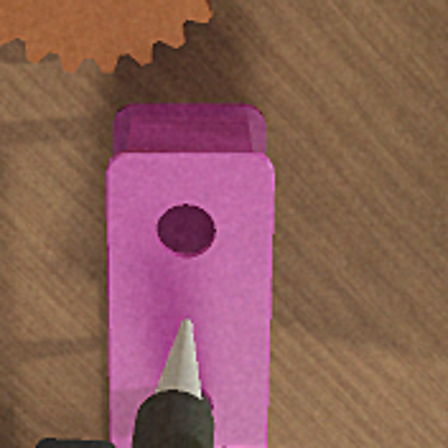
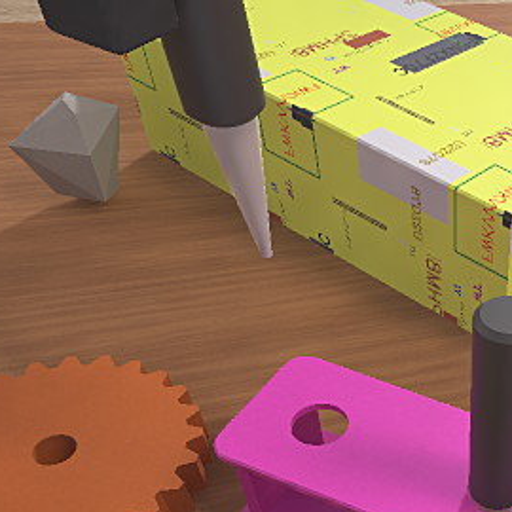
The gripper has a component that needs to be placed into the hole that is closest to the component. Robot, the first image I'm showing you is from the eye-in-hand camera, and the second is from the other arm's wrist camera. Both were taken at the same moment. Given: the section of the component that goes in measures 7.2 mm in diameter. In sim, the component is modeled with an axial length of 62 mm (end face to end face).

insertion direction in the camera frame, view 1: [0.02, -0.29, 0.96]
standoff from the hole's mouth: 35.3 mm
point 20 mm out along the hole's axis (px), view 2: (303, 340)
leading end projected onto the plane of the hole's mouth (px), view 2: (302, 417)
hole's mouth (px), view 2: (319, 424)
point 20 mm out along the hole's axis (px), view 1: (186, 290)
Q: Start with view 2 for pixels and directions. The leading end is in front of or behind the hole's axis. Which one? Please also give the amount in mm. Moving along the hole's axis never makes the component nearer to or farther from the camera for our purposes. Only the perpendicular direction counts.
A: 2.3 mm behind
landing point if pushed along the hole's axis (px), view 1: (186, 213)
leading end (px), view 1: (186, 323)
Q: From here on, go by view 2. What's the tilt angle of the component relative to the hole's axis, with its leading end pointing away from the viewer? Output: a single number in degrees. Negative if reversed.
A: 3
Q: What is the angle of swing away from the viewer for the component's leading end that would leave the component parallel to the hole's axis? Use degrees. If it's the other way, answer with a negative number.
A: -3
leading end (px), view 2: (266, 255)
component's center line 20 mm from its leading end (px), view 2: (231, 128)
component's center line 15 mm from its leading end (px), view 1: (179, 384)
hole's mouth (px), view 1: (185, 231)
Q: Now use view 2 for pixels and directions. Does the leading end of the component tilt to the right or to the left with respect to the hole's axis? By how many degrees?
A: 2° right
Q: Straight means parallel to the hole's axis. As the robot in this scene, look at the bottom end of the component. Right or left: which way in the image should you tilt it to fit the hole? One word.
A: left
